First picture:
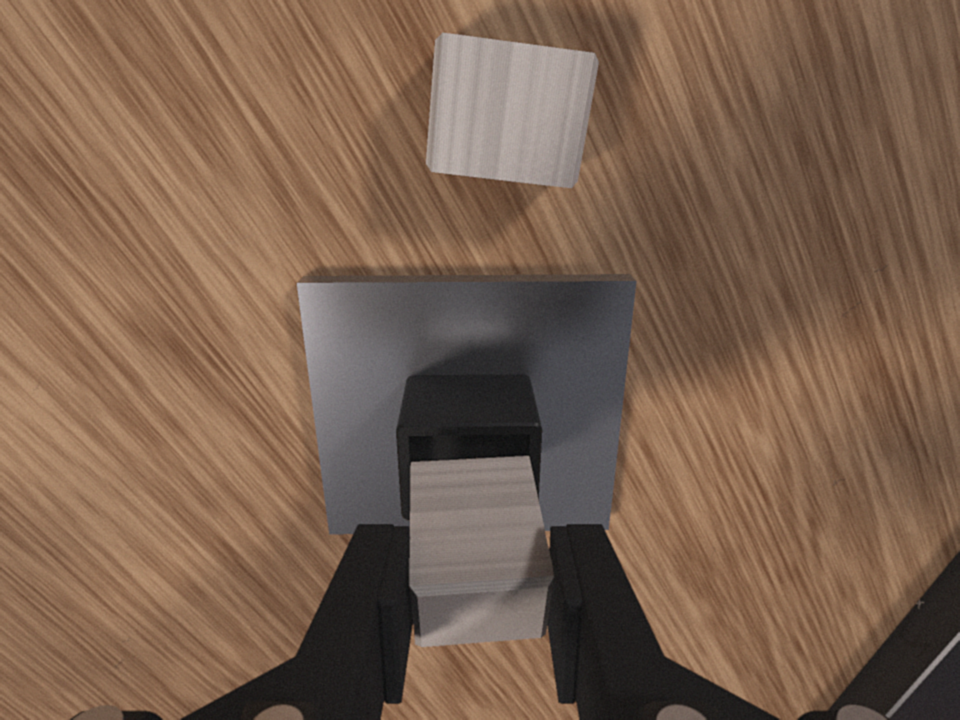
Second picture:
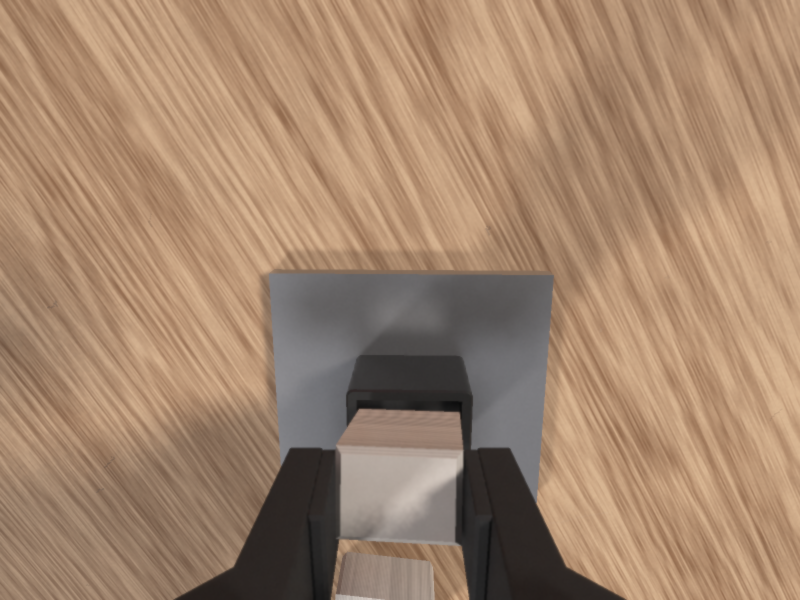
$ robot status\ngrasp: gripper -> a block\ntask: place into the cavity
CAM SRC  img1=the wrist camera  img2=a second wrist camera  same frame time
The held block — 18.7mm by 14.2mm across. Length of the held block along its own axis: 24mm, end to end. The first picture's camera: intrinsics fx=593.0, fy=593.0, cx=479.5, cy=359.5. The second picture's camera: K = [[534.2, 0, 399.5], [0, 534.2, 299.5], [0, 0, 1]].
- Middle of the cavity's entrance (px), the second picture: (409, 437)
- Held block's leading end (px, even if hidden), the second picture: (408, 446)
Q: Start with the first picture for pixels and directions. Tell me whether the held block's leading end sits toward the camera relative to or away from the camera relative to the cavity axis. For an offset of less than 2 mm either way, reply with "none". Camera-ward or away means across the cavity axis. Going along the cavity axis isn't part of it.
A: none
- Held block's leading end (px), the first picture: (469, 485)
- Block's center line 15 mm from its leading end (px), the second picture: (402, 475)
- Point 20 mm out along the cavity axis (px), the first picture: (470, 557)
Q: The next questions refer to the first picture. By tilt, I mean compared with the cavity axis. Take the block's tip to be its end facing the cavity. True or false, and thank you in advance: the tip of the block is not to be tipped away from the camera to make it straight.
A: False
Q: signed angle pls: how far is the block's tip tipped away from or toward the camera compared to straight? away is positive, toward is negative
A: -12°
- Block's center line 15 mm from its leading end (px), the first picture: (477, 563)
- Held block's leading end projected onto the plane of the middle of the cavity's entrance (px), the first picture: (469, 474)
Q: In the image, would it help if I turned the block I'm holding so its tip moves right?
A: Yes
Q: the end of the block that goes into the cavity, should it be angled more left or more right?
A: right
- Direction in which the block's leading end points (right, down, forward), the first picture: [-0.09, -0.59, 0.81]
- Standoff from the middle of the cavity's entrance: 3 mm
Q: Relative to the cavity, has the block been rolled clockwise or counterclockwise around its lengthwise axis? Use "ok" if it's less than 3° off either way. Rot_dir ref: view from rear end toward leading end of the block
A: ok
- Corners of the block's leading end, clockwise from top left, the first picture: (417, 461), (521, 456), (517, 506), (420, 512)
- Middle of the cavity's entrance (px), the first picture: (469, 474)
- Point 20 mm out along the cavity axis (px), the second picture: (408, 501)
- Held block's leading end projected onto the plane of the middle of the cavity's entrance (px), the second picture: (409, 438)
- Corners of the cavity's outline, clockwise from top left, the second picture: (356, 400), (462, 401), (459, 474), (358, 472)
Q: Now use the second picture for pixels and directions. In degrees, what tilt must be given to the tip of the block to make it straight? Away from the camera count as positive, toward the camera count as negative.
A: -12°
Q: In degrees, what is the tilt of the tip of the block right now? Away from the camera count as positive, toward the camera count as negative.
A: +12°
